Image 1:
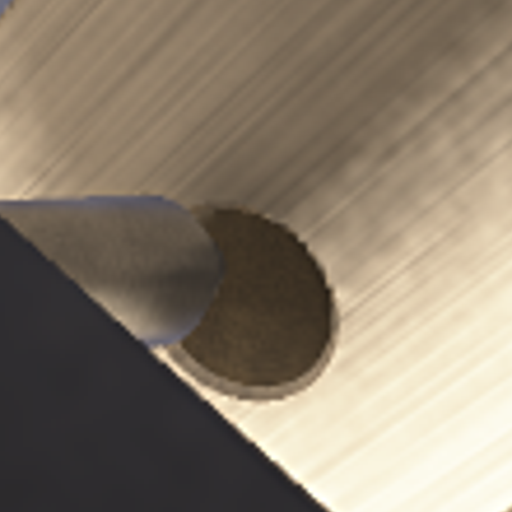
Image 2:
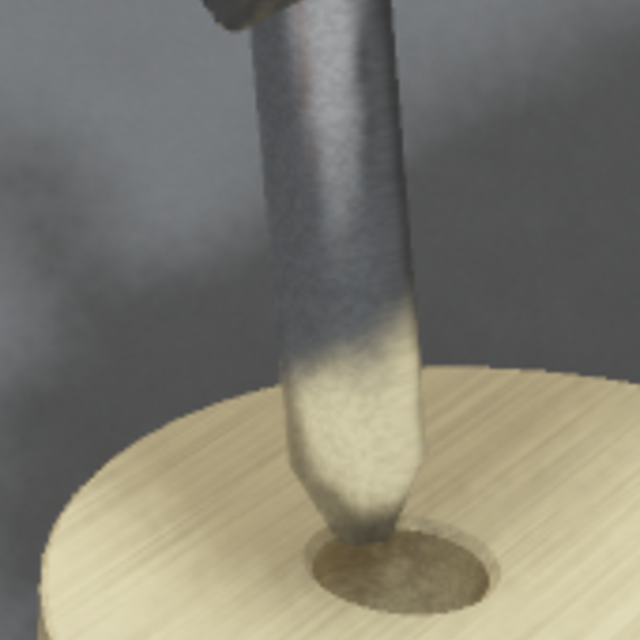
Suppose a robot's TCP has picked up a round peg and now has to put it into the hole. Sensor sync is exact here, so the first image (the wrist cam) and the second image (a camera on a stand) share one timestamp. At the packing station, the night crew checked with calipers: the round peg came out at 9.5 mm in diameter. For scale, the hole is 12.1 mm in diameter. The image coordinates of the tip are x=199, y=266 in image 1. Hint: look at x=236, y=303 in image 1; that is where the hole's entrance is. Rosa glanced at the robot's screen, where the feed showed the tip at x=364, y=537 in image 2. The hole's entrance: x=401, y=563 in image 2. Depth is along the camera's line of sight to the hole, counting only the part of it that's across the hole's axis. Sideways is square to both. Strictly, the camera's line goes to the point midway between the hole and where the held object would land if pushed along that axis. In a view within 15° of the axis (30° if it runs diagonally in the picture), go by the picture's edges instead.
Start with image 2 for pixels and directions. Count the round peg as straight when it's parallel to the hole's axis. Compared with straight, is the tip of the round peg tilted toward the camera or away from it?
The tip is tilted 14° toward the camera.
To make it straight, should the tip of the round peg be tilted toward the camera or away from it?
The tip should be tilted 14° away from the camera.
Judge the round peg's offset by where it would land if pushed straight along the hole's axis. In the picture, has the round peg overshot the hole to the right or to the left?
It has overshot to the left.
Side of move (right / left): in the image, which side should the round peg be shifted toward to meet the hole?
Right
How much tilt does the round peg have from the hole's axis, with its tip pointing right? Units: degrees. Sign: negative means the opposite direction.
+10
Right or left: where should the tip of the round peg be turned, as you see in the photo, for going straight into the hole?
left
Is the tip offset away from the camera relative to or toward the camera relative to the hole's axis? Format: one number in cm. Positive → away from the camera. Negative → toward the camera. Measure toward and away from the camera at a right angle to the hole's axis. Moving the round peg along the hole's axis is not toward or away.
+0.2
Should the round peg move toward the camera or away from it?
toward
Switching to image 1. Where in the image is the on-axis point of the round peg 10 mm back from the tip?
x=105, y=274
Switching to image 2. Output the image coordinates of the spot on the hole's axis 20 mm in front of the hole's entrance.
x=431, y=296
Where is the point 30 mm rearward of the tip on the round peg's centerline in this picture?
x=327, y=99
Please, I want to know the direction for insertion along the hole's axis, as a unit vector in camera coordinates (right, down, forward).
[-0.07, 0.88, 0.47]
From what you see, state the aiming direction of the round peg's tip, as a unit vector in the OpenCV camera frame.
[0.09, 0.97, 0.23]
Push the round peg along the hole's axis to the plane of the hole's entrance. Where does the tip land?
x=363, y=546
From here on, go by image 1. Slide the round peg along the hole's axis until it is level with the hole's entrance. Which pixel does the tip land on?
x=205, y=262
